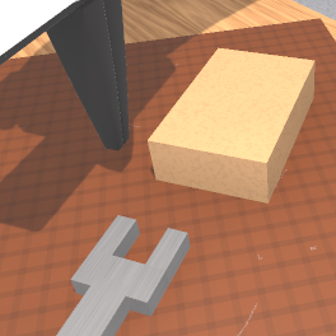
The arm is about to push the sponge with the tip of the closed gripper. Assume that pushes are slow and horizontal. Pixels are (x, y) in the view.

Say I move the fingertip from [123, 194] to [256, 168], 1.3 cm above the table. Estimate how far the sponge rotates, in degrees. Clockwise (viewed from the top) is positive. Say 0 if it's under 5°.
-19
